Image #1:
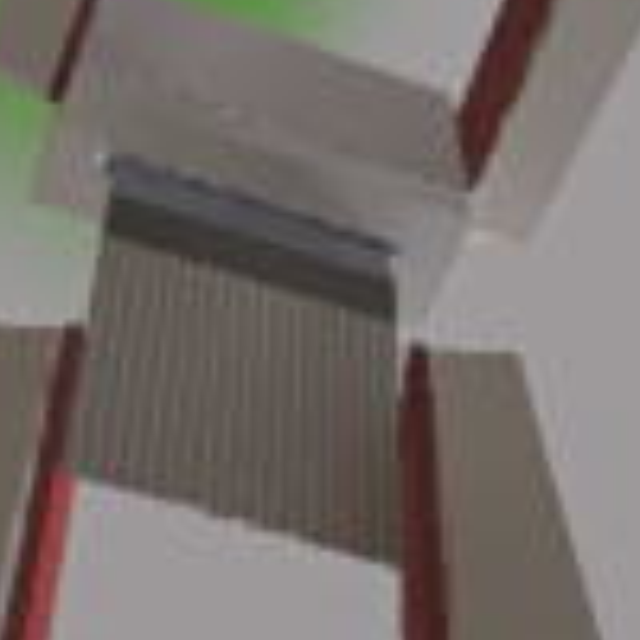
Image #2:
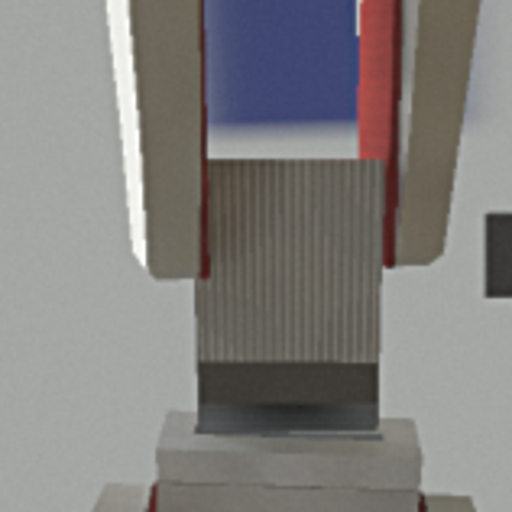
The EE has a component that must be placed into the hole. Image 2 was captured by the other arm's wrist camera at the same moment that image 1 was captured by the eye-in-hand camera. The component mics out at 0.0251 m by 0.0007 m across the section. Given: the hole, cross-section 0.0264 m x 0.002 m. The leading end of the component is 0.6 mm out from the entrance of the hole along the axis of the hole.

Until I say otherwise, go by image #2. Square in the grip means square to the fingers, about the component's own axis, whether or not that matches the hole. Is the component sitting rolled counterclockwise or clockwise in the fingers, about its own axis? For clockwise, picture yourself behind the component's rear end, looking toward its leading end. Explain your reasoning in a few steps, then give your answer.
Across its leading end, its midline runs from [201, 429] to [375, 430]
Square in the fingers, that would run from [202, 439] to [370, 421]
So it's rolled about 17° clockwise
Answer: clockwise

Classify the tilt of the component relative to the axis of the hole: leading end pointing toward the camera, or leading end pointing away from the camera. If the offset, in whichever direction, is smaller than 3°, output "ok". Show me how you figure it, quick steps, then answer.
Leading end at [288, 429]
30 mm back along its center line: [287, 216]
If it were straight, that would be at [295, 221]
The difference has a component of 6.7 px away from the camera
At about 2.03 px/mm, that's 6.7 / 2.03 = 3.3 mm
Its rear end leans asin(3.3 / 30) = 6° that way, so its leading end points toward the camera
Answer: toward

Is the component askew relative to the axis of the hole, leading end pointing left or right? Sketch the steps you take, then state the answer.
Leading end at [288, 429]
30 mm back along its center line: [287, 216]
If it were straight, that would be at [295, 221]
The difference has a component of 8.3 px left
At about 7.69 px/mm, that's 8.3 / 7.69 = 1.1 mm
Its rear end leans asin(1.1 / 30) = 2° that way, so its leading end points right
Answer: right

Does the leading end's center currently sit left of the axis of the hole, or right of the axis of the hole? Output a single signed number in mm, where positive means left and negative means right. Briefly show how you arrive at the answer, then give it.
Leading end at [288, 429], hole at [290, 433]
Gap along the axis ≈ 0.6 mm
Pushed straight in, it lands at [288, 433]
Its miss has a component of 2.1 px left
Scale that way ≈ 7.13 px/mm
Offset = 2.1 / 7.13 = 0.3 mm
Answer: 0.3

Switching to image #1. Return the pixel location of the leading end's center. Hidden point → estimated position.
[254, 212]

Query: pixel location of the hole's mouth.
[250, 209]

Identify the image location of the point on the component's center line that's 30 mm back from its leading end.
[241, 448]

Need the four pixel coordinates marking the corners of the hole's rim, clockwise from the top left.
[107, 150], [399, 248], [390, 268], [99, 170]

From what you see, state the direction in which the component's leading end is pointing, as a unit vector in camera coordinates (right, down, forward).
[0.00, -0.46, 0.89]

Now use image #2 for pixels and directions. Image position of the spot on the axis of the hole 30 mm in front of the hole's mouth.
[297, 226]

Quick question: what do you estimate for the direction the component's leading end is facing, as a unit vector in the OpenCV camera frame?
[0.00, 0.96, 0.27]

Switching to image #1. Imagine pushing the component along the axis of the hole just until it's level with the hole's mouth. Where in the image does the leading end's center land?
[254, 209]
